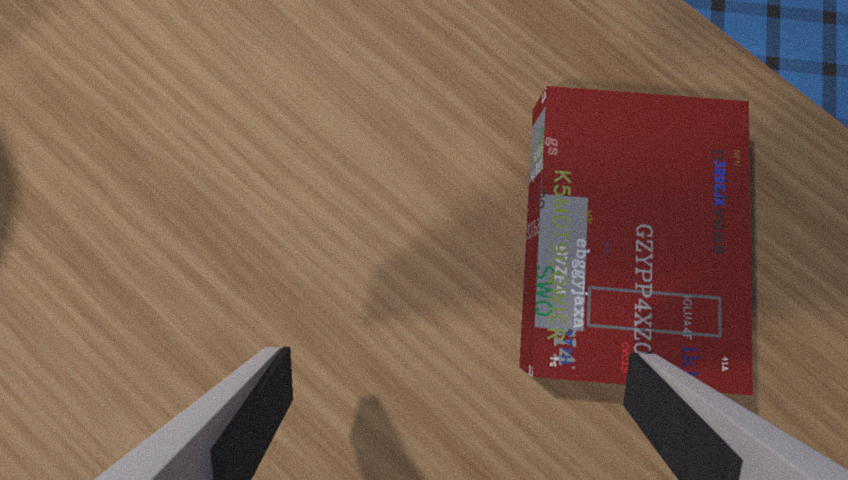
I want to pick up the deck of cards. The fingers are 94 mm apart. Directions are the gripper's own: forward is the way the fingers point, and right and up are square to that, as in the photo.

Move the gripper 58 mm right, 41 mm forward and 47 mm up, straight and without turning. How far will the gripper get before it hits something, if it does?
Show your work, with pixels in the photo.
Path of the gripper's tip: [458, 375] to [619, 196]
Height above the table: 35 mm to 13 mm
After 49 mm, a finger hits the deck of cards at [708, 289].
Answer: About 49 mm

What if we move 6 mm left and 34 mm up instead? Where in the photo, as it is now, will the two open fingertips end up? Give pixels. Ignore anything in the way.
[264, 254] and [618, 260]

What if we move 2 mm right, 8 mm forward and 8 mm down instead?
[308, 384] and [618, 390]

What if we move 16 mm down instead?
[295, 421] and [619, 427]
